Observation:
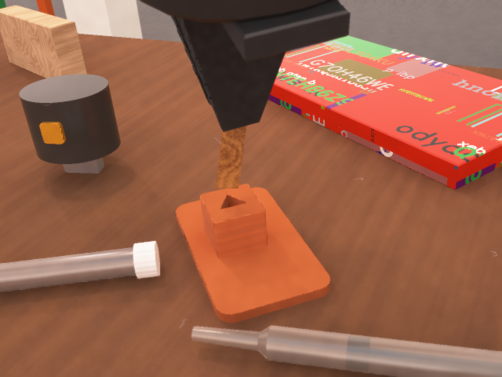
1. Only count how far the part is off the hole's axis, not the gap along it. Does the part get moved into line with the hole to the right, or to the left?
right
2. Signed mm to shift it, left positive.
-1.5 mm
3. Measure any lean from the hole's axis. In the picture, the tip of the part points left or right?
left
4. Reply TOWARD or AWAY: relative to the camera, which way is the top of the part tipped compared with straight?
AWAY
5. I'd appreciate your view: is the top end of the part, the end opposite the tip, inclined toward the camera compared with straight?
No
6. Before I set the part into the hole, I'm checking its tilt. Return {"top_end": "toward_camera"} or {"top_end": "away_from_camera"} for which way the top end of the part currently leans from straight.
{"top_end": "away_from_camera"}
